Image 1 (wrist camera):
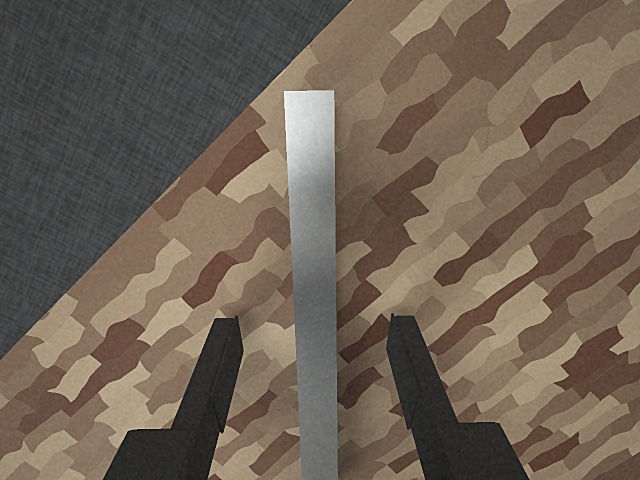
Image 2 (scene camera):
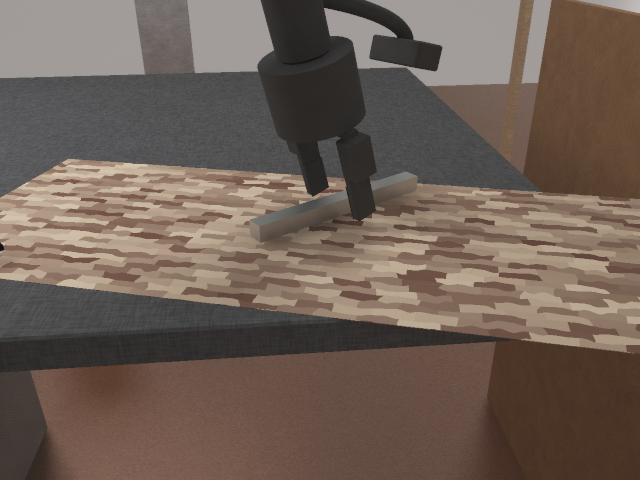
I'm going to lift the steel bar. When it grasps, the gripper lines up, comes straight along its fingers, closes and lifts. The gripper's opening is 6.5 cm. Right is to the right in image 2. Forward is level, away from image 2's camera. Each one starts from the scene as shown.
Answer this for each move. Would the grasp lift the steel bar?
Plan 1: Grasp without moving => Yes.
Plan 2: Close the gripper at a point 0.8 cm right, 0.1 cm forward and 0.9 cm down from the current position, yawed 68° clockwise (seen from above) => No.
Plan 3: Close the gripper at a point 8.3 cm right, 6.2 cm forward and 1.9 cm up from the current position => No.
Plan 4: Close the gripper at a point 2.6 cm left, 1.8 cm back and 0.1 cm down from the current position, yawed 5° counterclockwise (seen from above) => Yes.
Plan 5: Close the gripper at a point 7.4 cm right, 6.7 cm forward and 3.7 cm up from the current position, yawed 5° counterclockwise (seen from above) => No.
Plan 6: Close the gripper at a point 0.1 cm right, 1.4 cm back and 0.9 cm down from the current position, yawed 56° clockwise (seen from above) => No.
